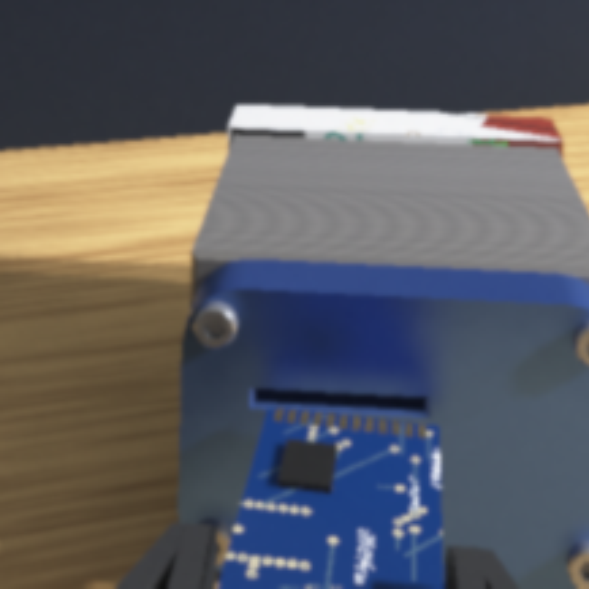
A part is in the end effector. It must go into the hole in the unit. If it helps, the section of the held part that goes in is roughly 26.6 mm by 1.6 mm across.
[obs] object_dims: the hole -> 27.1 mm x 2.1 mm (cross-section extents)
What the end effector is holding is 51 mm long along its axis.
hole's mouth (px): (339, 402)
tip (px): (352, 420)
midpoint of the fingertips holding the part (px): (329, 582)
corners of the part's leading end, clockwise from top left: (268, 405), (439, 425), (438, 435), (267, 416)
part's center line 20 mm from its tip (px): (342, 502)
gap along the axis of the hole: 2.1 mm
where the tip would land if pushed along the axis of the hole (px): (353, 411)
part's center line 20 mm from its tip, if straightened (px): (350, 514)
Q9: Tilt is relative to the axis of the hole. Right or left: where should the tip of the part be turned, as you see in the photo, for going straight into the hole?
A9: left
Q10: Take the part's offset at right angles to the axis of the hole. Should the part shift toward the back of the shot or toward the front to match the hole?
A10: Toward the front
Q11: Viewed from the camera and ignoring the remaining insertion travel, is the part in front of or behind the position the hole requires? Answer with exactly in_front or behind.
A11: behind
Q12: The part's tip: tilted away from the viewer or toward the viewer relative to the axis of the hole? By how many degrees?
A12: away, 4 deg
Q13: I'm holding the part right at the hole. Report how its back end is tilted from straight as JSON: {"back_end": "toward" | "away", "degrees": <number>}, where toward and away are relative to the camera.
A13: {"back_end": "toward", "degrees": 4}
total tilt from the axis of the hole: 5 deg
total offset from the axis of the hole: 2.5 mm
